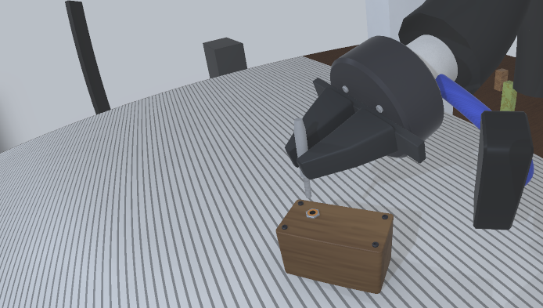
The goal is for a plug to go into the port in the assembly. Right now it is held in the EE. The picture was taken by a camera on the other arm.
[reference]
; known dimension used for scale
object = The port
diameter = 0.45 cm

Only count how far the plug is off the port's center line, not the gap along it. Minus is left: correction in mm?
1.1 mm

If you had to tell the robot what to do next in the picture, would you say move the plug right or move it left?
I'd say move it right.

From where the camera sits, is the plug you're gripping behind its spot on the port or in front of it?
In front

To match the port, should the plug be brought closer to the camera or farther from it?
Farther

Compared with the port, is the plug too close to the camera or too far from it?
Too close
